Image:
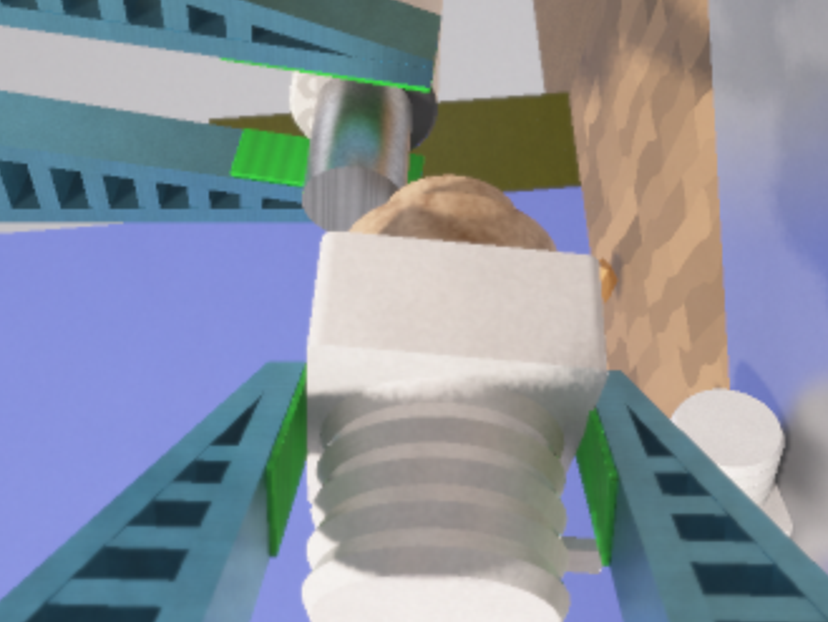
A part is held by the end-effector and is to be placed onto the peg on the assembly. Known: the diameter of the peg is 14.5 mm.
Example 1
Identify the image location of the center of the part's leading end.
[450, 223]

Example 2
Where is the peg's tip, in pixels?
[353, 204]

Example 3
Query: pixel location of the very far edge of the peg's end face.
[353, 238]

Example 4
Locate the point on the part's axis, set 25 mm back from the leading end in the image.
[444, 374]

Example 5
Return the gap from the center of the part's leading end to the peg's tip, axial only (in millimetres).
3 mm

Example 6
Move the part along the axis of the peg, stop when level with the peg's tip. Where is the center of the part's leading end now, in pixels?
[451, 207]

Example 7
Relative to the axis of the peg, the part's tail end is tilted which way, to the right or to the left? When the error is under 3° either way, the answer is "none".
none
